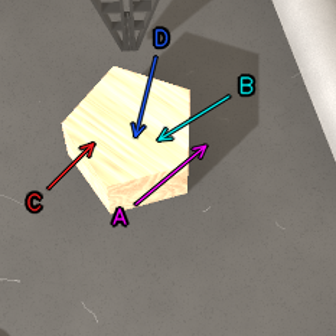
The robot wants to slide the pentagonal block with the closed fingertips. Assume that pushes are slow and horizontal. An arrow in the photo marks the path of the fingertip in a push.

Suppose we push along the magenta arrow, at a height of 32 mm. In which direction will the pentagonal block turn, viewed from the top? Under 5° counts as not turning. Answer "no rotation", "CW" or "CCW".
CCW
